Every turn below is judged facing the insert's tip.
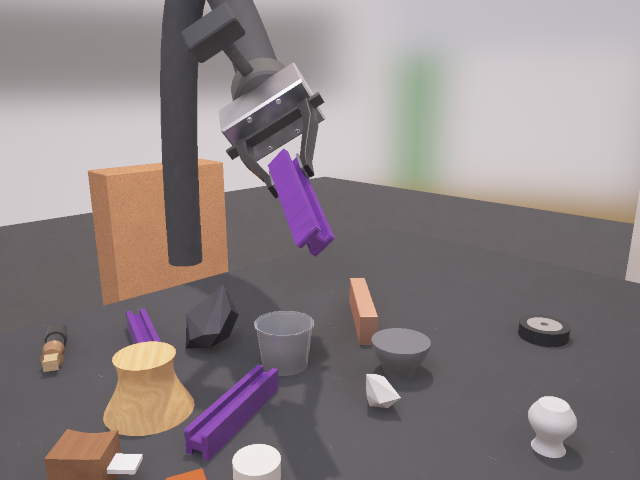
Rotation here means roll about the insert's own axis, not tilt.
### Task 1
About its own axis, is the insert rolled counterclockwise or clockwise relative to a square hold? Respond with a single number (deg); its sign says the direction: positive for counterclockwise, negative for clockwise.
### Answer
+17.0
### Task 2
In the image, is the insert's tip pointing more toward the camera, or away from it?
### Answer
Toward
